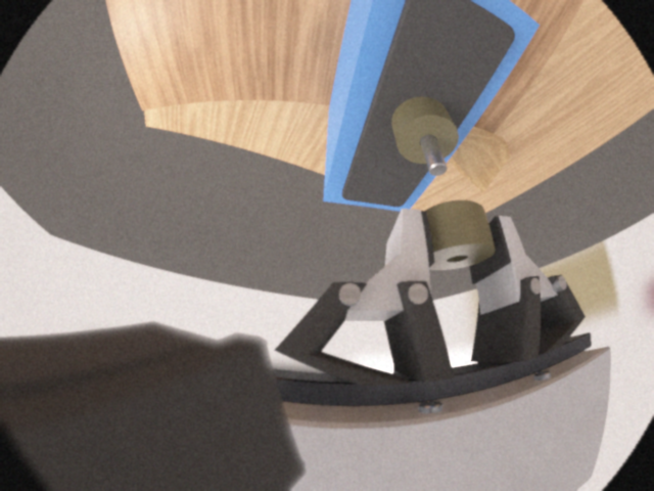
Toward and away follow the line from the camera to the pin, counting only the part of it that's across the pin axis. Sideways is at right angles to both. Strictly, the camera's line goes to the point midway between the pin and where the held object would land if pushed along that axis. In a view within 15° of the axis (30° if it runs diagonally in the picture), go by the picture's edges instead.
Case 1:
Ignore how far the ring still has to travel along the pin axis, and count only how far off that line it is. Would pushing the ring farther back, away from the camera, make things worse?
Yes
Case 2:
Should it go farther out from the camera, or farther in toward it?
Farther in toward the camera, 6.7 mm.
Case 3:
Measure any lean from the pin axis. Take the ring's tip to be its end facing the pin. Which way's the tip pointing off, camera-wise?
Toward the camera.
